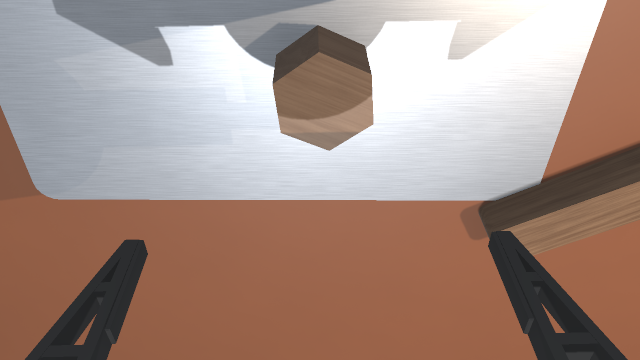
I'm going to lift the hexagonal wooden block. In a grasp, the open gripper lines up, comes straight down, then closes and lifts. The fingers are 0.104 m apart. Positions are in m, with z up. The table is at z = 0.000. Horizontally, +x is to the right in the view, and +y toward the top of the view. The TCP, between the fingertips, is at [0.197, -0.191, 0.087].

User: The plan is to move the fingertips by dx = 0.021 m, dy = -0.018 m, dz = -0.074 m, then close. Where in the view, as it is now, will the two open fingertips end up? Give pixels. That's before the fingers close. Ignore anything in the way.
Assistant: [246, 155] and [480, 150]

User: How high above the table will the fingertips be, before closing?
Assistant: 0.013 m

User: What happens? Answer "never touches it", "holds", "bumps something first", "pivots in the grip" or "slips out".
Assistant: never touches it

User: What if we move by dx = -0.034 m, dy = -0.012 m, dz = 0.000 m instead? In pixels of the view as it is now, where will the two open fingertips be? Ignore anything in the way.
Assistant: [45, 275] and [373, 268]

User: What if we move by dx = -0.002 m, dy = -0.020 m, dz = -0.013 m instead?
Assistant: [161, 262] and [459, 255]

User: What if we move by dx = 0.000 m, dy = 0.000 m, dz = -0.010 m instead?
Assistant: [154, 223] and [479, 215]

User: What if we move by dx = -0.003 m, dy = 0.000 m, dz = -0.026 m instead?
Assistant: [158, 192] and [459, 186]

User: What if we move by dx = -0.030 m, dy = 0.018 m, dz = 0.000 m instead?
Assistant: [23, 202] and [395, 193]

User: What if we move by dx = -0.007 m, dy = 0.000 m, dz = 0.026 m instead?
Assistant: [92, 318] and [492, 309]

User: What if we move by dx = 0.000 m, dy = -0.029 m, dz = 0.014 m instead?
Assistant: [153, 343] and [483, 335]
